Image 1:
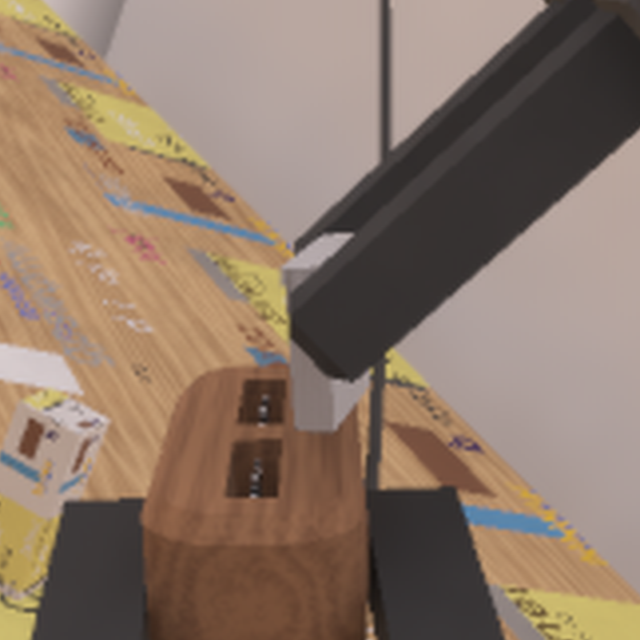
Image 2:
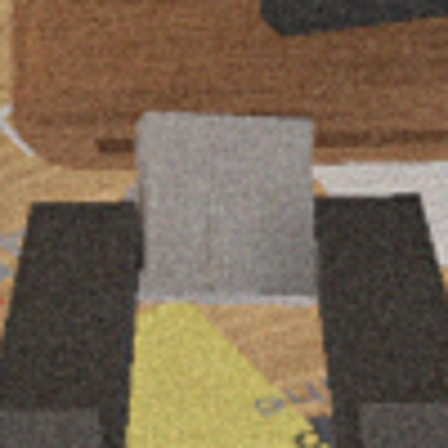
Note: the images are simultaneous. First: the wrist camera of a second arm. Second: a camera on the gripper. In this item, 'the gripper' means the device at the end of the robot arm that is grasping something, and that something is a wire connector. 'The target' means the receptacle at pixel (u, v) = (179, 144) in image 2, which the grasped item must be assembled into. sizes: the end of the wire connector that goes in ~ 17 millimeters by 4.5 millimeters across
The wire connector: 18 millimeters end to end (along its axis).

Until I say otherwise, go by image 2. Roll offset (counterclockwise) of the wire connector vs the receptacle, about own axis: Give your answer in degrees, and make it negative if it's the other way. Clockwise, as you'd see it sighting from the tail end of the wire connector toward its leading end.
-15

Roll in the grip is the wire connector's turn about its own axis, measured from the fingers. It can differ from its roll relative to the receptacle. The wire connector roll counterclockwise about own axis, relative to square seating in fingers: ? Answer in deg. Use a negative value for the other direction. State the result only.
-15

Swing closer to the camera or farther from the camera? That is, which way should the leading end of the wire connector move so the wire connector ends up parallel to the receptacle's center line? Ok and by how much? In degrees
Farther, 2°

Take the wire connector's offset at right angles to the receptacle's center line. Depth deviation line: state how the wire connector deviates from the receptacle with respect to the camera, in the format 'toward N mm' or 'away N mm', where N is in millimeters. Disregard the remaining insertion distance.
toward 8.3 mm
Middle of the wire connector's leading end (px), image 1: [334, 409]
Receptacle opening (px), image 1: [262, 400]
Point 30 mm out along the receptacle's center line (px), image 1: [254, 140]
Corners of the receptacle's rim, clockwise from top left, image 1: [243, 380], [286, 379], [283, 423], [236, 424]
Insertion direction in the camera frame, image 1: [0.04, 0.94, 0.33]
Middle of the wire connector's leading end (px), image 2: [222, 120]
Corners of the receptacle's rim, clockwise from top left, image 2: [94, 138], [263, 134], [263, 149], [98, 154]
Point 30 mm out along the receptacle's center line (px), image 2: [184, 428]
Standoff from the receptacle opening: 0.3 mm
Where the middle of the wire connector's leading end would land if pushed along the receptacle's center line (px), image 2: [222, 117]
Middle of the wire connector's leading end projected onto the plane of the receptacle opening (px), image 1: [334, 411]

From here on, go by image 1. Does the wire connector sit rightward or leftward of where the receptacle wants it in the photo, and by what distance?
Rightward, 8.1 mm
